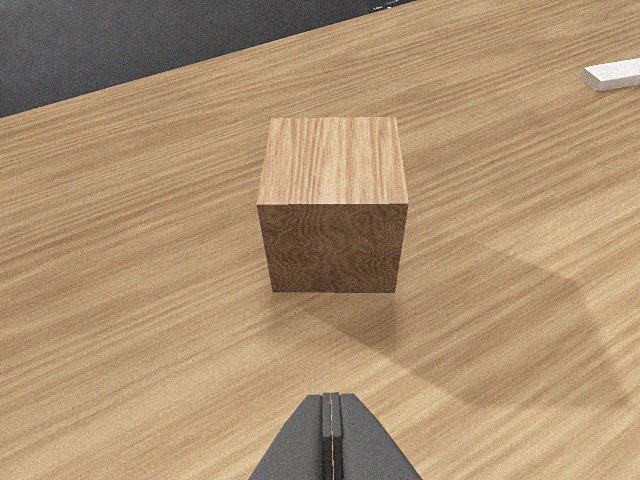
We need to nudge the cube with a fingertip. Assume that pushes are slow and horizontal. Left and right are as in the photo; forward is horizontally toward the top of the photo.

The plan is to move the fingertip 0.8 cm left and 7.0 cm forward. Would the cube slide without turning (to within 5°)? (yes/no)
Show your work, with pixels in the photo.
The push goes from [331, 414] to [308, 244].
In the photo, it goes mostly up.
The center of mass is at [333, 206]. Projected to the push's height, it's at [333, 223].
The push's line passes left of the center of mass.
Pushing up, left of the center of mass, turns it clockwise.
Answer: no

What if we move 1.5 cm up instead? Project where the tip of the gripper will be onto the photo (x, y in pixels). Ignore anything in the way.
[330, 393]
